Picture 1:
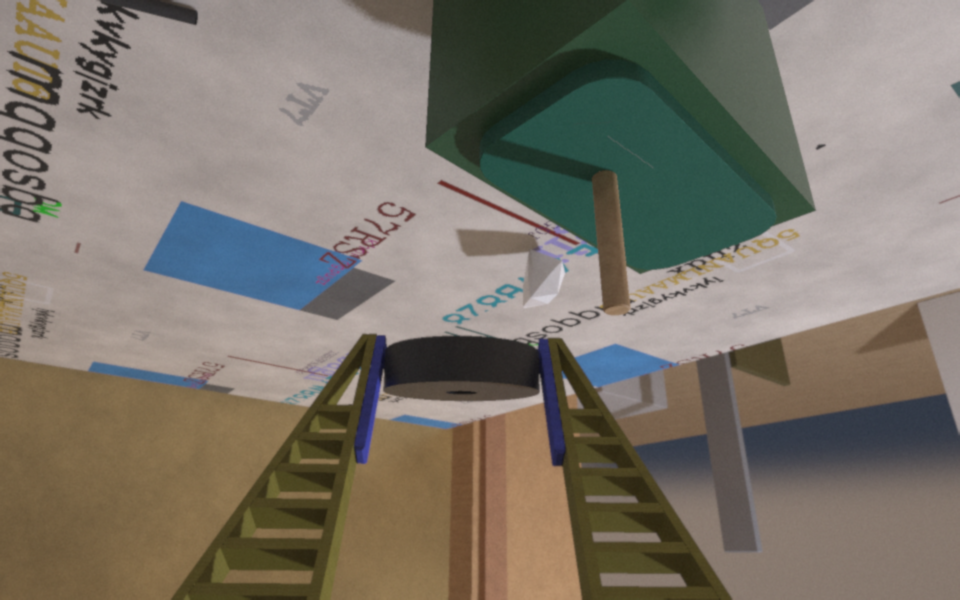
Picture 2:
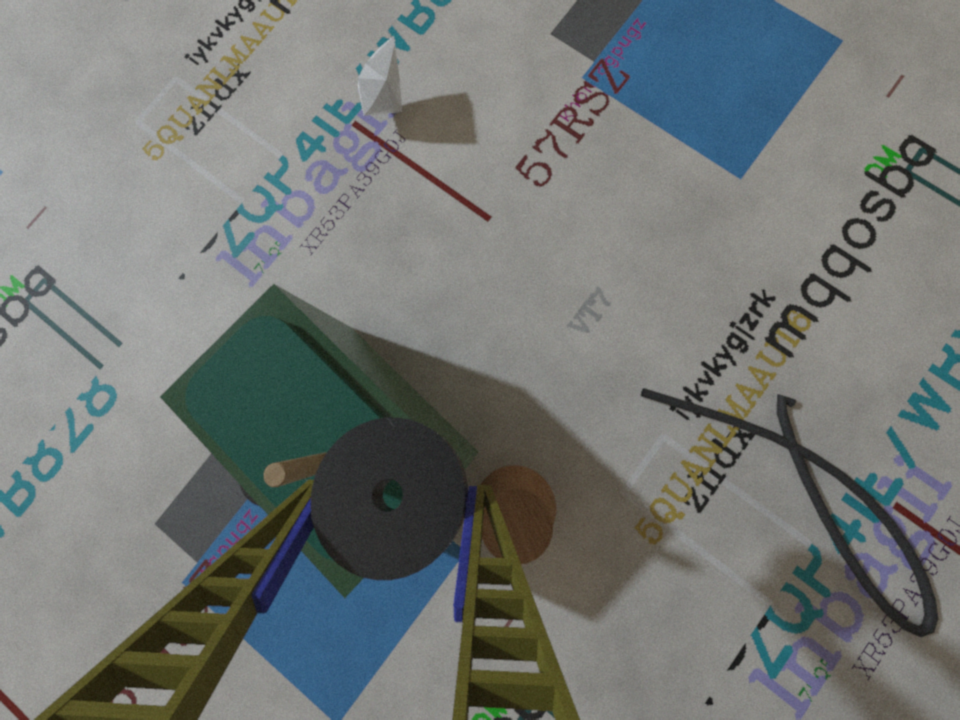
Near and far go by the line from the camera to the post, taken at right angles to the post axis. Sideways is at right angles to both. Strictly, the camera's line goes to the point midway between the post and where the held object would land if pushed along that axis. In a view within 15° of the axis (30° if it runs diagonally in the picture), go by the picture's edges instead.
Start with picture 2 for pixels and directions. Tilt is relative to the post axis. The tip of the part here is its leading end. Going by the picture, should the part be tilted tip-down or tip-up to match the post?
tip-up
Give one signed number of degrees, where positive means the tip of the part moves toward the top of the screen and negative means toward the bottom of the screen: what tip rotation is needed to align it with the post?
7
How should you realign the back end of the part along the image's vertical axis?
Tilt it down
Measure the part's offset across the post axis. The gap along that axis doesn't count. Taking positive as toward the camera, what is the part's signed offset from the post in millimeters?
+32.8 mm
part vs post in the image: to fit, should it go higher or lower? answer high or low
high
